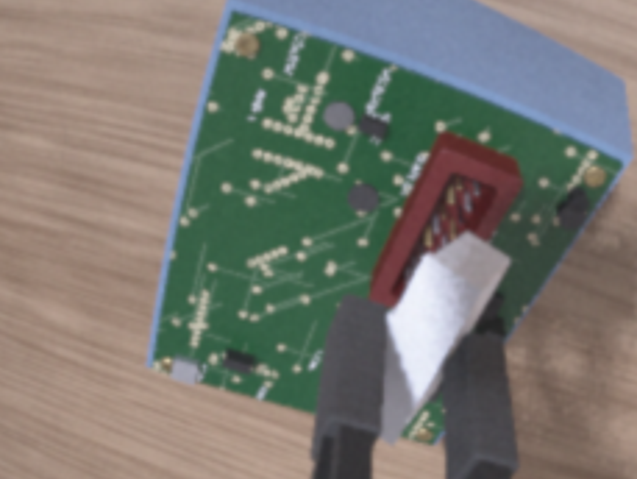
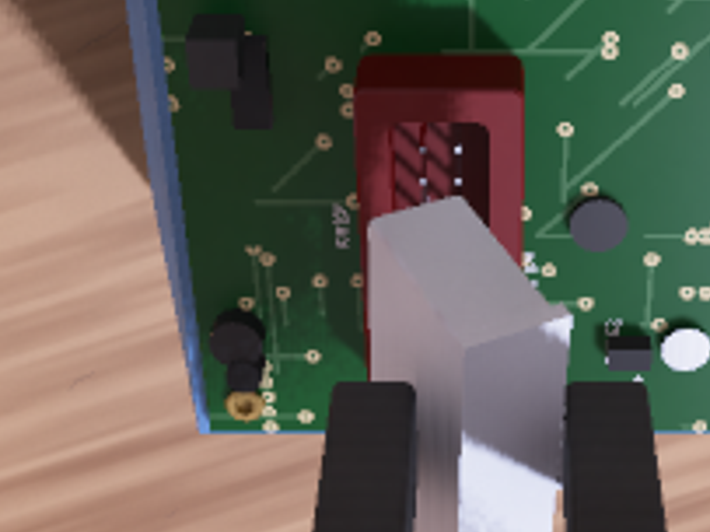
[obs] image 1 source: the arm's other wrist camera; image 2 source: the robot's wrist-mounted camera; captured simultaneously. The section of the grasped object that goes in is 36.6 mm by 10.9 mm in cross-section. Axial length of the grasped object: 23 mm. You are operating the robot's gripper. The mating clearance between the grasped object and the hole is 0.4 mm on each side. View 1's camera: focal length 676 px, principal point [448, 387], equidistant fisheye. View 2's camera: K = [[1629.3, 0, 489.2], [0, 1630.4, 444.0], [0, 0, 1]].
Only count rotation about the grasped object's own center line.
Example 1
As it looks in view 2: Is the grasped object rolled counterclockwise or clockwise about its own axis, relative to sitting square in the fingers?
Clockwise

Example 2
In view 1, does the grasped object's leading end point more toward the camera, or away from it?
Away

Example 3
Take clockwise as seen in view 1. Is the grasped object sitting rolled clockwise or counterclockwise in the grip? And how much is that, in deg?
2.4° clockwise
